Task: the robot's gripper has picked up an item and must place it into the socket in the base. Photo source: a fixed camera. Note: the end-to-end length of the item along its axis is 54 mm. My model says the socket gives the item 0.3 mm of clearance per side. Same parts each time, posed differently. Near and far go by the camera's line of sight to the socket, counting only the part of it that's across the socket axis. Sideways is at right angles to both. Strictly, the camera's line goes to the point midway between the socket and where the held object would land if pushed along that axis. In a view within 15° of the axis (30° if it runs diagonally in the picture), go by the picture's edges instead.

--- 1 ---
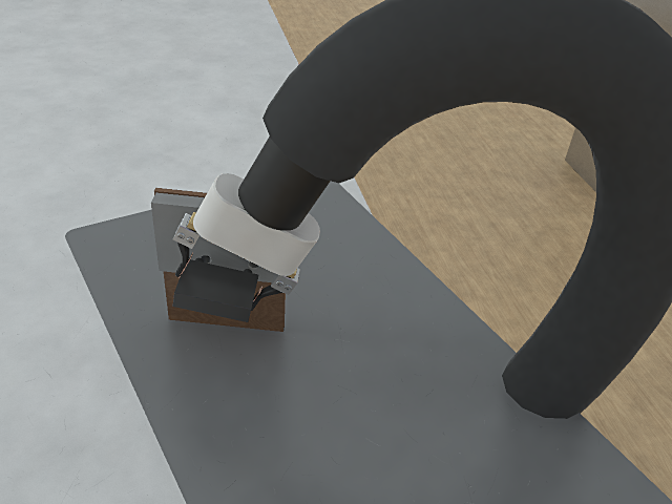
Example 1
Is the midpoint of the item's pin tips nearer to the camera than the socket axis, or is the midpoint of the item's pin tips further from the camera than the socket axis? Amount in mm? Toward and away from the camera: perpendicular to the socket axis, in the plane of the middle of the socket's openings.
nearer, 1 mm

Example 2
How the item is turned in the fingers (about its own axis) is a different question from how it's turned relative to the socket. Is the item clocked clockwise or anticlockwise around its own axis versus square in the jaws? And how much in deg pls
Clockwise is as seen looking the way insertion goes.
anticlockwise, 16°

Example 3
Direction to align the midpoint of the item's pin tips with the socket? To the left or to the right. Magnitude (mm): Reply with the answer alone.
right, 4 mm
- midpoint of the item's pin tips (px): [224, 266]

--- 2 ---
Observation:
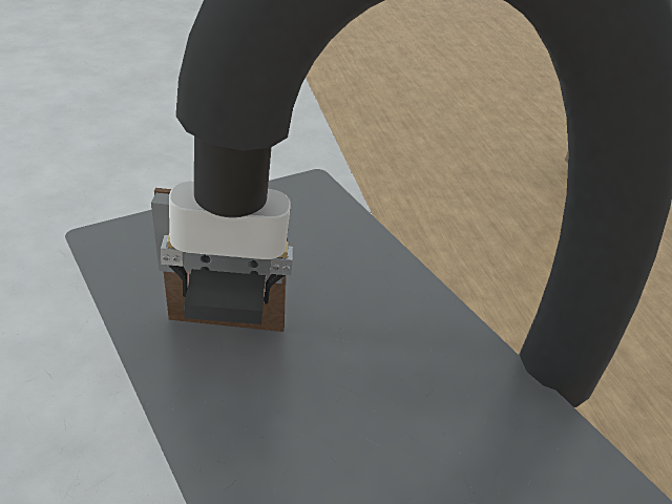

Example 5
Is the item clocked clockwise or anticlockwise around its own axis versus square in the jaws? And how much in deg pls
0°

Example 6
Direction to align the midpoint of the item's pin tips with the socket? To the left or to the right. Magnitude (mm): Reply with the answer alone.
left, 2 mm
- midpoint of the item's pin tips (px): [229, 271]

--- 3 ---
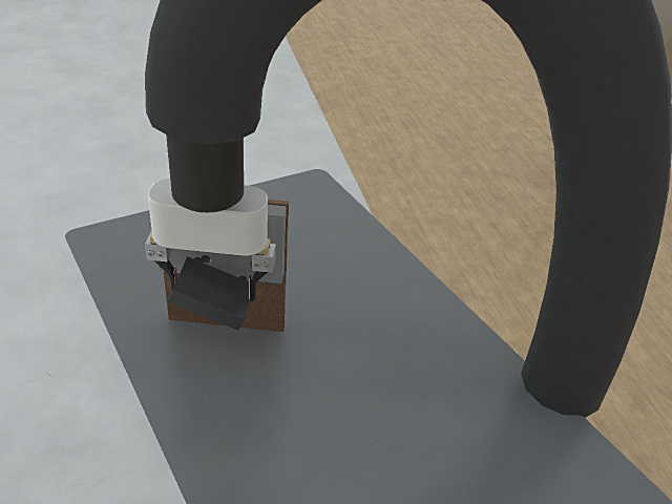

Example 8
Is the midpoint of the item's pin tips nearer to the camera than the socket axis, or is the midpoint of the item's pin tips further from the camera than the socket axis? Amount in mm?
further, 6 mm

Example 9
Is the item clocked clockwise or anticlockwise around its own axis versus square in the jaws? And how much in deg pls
clockwise, 22°

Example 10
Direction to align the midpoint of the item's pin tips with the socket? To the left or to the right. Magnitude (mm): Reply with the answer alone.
right, 6 mm
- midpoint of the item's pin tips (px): [220, 269]

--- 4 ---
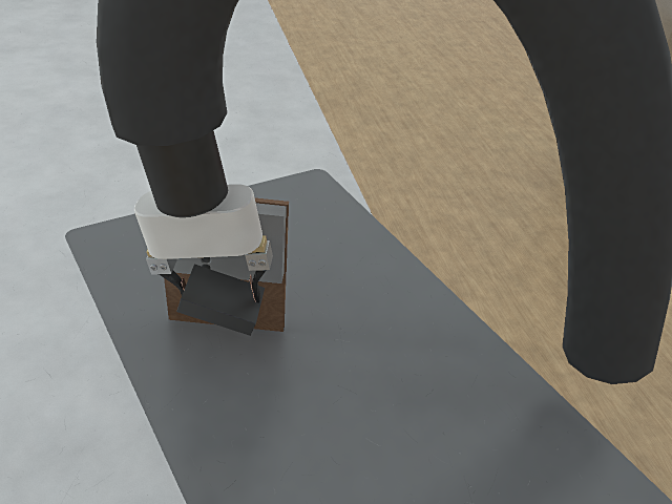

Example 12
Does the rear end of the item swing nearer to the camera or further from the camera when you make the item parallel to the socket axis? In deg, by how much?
nearer, 1°

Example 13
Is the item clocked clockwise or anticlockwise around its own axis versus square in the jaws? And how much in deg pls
clockwise, 28°

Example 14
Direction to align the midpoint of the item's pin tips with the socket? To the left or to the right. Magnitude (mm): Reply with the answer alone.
left, 4 mm
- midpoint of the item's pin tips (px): [229, 275]

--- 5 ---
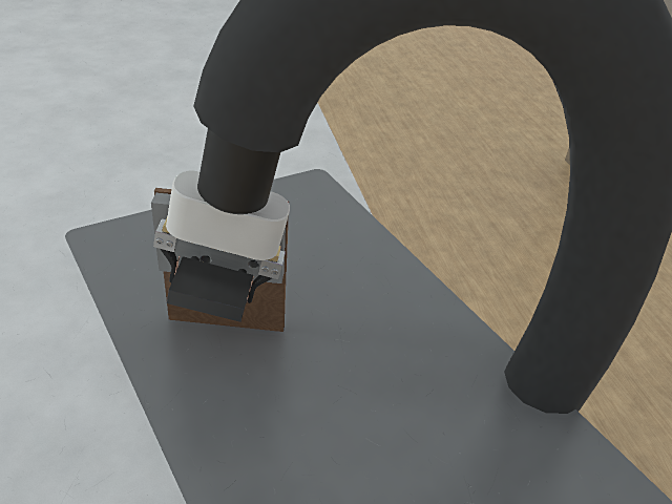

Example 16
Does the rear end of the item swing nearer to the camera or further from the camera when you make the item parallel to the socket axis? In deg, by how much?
0°

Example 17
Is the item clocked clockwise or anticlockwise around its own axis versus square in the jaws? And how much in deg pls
0°

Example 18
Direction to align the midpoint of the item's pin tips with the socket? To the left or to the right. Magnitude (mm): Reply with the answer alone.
right, 8 mm
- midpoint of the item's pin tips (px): [219, 265]

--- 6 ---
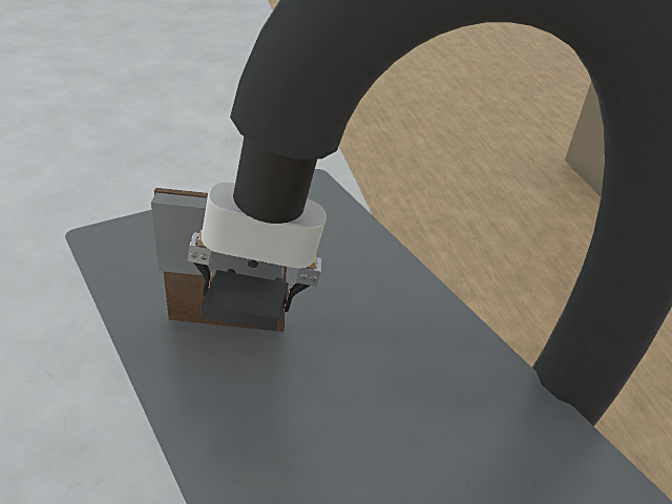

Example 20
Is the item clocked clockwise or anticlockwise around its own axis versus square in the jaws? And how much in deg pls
anticlockwise, 8°

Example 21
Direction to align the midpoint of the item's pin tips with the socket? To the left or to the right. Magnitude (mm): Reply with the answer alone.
left, 25 mm
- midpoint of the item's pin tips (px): [255, 276]

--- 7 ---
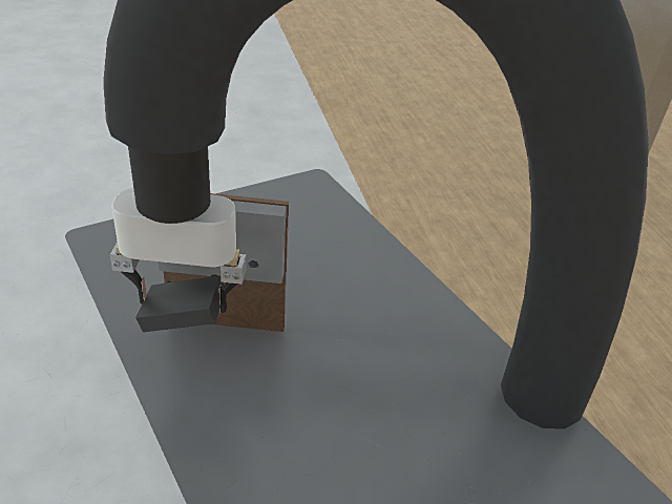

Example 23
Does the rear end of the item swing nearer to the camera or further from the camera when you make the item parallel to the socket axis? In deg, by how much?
further, 3°

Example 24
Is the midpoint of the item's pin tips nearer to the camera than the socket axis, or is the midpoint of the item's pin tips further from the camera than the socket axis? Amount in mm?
further, 15 mm

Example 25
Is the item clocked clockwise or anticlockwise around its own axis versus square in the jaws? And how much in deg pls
anticlockwise, 17°

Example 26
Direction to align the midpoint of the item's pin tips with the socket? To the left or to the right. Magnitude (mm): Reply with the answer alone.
right, 26 mm
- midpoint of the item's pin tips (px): [191, 280]

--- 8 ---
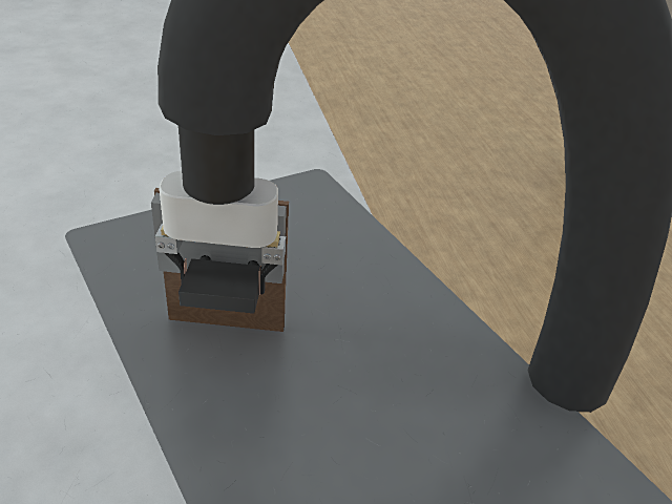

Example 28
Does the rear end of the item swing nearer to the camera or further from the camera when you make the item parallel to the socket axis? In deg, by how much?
0°

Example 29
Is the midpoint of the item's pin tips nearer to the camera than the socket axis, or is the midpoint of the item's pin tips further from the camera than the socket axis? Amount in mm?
0 mm

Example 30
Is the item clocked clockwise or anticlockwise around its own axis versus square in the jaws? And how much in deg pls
0°

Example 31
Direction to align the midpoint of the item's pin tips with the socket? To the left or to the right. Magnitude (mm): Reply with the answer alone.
0 mm
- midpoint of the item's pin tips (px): [229, 262]
